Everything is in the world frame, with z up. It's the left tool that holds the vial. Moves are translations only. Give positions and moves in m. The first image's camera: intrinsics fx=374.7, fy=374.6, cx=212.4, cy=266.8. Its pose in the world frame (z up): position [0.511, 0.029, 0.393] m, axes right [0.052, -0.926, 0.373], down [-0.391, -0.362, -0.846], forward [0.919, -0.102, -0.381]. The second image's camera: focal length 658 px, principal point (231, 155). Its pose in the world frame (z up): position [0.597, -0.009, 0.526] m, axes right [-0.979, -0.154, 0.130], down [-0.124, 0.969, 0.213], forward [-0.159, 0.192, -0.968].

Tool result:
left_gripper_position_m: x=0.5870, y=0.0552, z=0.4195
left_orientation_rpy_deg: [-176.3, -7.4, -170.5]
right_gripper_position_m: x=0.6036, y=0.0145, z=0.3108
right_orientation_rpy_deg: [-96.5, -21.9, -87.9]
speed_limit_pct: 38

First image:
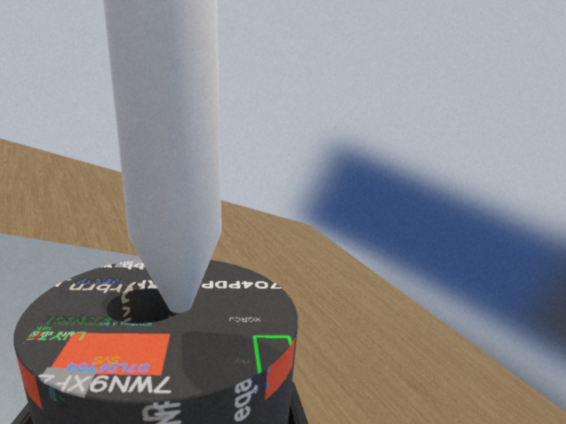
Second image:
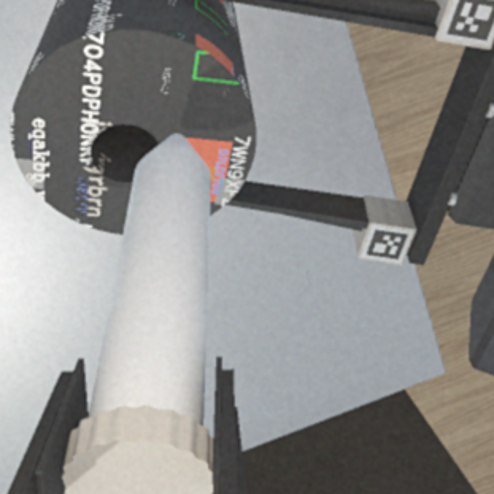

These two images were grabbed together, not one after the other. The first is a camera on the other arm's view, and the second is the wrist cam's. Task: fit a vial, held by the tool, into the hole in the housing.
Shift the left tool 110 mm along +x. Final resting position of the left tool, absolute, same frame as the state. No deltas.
x=0.6970, y=0.0552, z=0.4195

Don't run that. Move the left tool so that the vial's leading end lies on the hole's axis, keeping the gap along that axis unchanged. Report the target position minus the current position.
x=0.0131, y=0.0102, z=-0.0041
